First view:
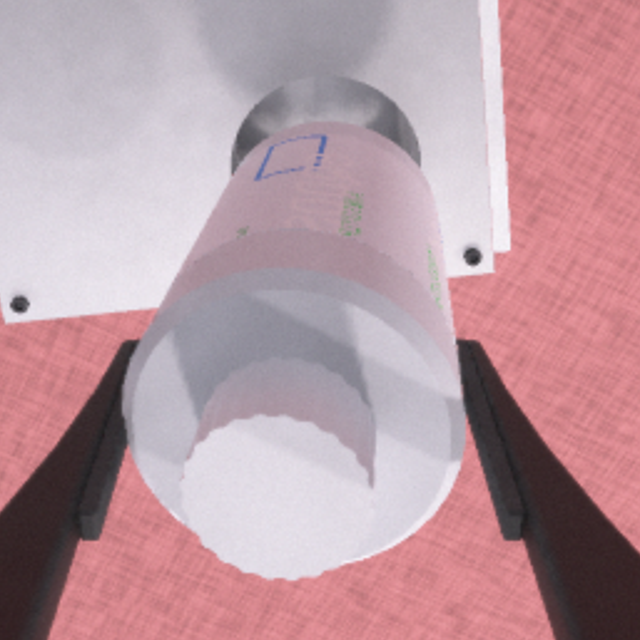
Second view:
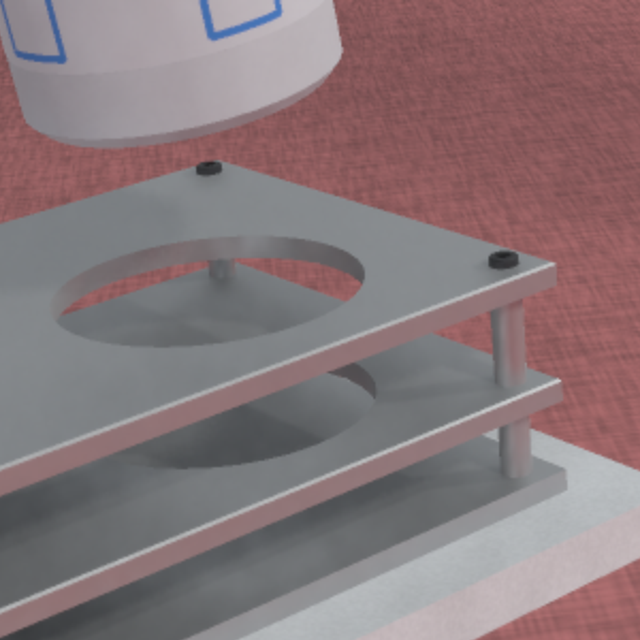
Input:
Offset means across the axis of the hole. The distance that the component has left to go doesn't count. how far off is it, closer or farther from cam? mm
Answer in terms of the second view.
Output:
closer, 1.6 mm
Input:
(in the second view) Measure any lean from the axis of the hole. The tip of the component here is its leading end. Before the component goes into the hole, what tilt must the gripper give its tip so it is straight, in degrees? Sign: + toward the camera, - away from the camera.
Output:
+2°
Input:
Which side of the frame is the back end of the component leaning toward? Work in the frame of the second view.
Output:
Left
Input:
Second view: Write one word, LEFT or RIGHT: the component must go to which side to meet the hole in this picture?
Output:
LEFT
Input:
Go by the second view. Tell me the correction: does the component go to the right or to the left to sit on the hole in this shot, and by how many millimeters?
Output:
To the left, 0.7 millimeters
